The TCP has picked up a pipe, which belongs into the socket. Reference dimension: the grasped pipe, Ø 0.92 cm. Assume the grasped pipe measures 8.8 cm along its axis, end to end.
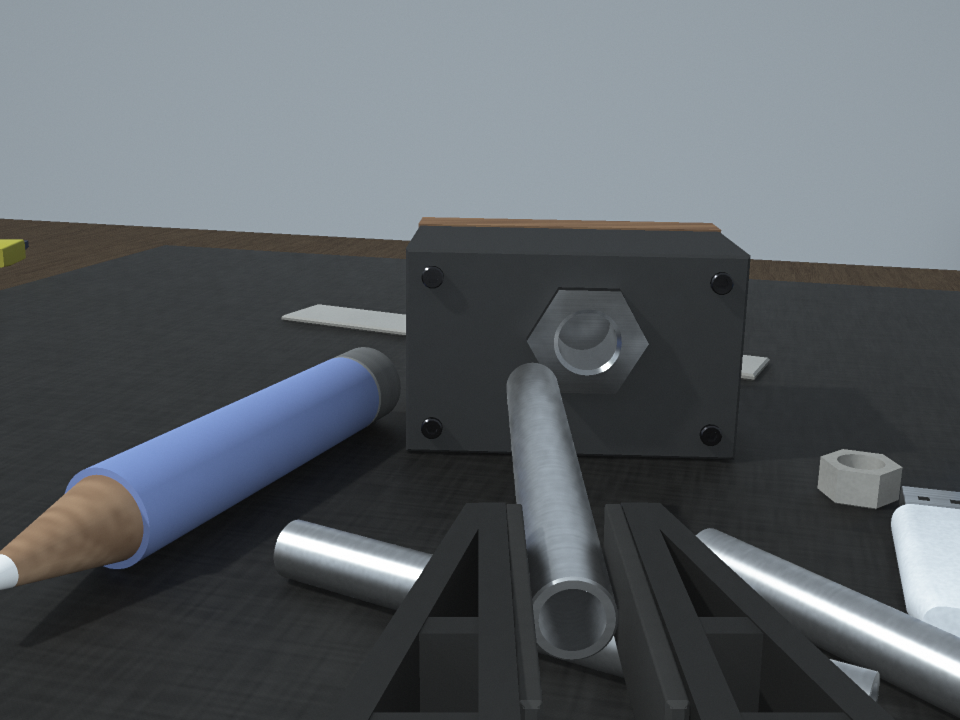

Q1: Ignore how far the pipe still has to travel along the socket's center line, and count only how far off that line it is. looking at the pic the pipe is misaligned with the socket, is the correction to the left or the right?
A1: to the right
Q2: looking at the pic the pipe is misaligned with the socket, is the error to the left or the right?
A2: to the left
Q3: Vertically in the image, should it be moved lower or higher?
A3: Higher
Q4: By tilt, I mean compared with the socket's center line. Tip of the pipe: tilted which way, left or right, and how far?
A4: 1.7° to the left
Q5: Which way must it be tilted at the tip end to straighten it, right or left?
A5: right
